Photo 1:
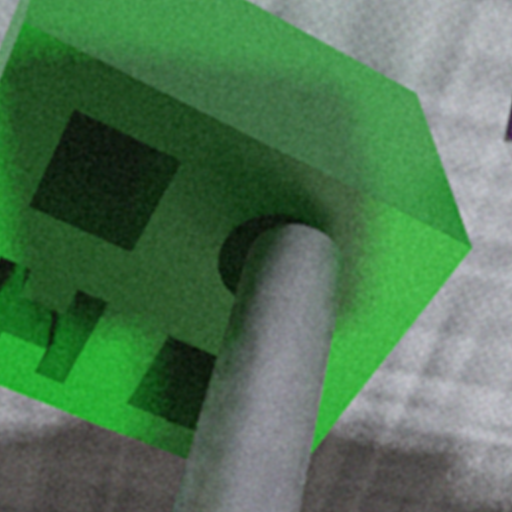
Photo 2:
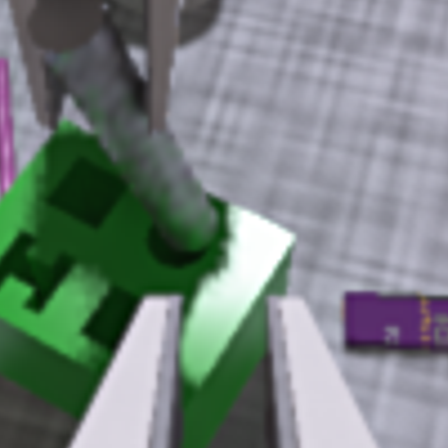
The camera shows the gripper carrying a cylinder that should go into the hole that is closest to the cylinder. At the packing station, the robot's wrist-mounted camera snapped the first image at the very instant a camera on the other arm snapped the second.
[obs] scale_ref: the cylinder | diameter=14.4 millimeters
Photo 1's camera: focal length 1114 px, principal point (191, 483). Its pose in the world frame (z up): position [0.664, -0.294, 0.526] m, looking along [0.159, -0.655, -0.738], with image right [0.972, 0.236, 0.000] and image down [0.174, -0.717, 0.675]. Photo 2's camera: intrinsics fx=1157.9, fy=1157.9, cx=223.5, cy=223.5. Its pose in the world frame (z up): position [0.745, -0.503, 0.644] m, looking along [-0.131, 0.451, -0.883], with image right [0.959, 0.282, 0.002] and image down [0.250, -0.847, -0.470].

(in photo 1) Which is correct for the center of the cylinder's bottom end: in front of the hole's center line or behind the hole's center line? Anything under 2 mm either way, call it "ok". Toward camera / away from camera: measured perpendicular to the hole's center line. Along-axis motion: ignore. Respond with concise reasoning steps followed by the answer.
Photo 1: tip at (295, 266), hole at (271, 262)
Photo 2: tip at (190, 225), hole at (178, 239)
Let g be the gap along the axis, d the offset away from photo 1's camera, and s the offset to the right in photo 1
s ≈ 3.3 mm
In photo 1 it looks 1.0 mm out along the axis: 0.52 g + 0.85 d - 0.02 s = 1.0
In photo 2 it looks 3.4 mm out along the axis: 0.46 g - 0.89 d + 0.02 s = 3.4
Solving: g = 4.4 mm, d = -1.5 mm
So: ok
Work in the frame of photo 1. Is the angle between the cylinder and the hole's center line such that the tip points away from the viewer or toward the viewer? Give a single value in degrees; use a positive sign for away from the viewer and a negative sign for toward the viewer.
-3
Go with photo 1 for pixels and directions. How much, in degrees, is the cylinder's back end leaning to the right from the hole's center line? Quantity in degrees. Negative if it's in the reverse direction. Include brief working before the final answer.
Tip at (295, 266)
30 mm back along its center line: (261, 407)
If it were straight, that would be at (311, 394)
The difference has a component of 51.7 px to the left
At about 7.97 px/mm, that's 51.7 / 7.97 = 6.5 mm
Its back end leans asin(6.5 / 30) = 13° that way, so its tip points to the right
So: -13
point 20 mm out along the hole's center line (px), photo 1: (279, 340)
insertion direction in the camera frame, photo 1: [0.00, -0.67, 0.74]
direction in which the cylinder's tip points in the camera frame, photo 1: [0.21, -0.72, 0.66]
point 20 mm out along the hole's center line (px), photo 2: (175, 201)
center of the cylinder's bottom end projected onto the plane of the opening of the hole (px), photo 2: (190, 233)
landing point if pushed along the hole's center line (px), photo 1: (293, 251)
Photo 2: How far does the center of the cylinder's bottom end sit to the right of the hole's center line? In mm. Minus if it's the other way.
3.3
